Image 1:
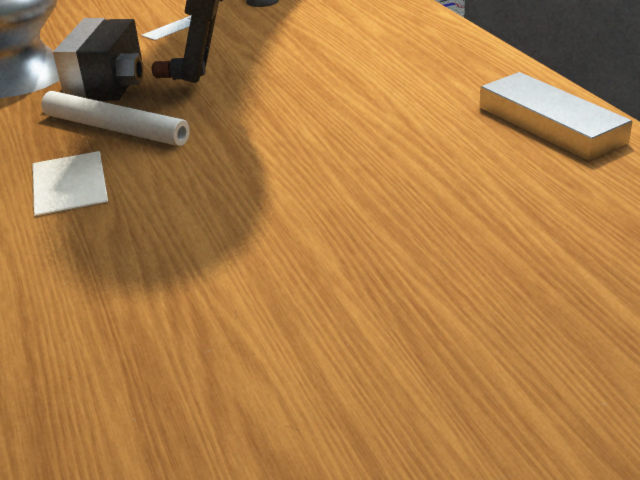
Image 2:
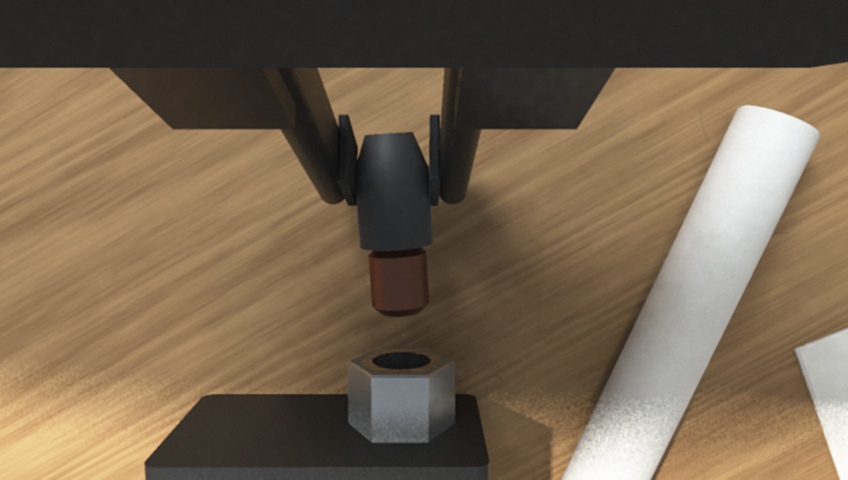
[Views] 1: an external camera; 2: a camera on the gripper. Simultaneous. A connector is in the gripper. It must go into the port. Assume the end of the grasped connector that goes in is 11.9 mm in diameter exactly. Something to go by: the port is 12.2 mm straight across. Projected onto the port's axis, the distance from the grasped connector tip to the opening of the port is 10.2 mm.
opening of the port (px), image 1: [139, 69]
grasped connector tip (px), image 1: [153, 69]
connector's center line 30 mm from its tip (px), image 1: [195, 68]
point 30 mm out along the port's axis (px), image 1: [180, 68]
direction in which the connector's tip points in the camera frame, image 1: [-1.00, 0.03, 0.08]
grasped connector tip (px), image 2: [401, 311]
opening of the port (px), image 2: [401, 360]
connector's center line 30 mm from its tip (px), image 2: [391, 166]
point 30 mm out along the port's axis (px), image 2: [400, 216]
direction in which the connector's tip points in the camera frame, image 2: [0.06, 0.99, 0.14]
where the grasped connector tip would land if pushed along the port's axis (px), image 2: [401, 359]
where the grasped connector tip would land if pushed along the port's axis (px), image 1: [139, 70]
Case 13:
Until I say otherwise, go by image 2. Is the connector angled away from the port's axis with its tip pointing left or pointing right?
right
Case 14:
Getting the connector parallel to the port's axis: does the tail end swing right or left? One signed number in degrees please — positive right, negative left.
4
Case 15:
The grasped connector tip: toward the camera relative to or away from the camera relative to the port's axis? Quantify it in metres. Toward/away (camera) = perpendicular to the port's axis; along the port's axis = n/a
away, 0.0007 m
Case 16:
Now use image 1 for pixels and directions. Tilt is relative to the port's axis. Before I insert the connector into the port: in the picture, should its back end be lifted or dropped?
Dropped
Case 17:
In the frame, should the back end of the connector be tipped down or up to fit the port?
down
